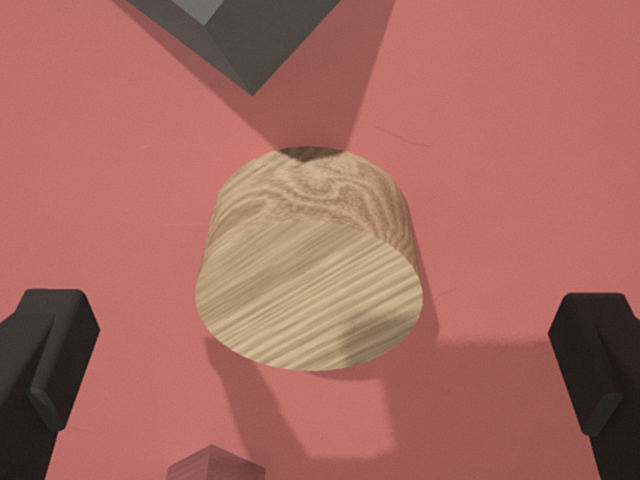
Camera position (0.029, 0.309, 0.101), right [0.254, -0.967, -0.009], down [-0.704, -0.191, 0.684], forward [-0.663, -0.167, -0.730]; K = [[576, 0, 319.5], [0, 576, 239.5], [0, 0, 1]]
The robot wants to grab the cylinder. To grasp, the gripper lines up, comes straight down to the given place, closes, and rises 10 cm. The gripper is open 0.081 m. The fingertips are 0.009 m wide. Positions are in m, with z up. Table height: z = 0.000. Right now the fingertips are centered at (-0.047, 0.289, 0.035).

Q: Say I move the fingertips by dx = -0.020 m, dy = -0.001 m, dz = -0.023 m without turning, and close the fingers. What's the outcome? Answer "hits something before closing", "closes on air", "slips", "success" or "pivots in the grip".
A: success
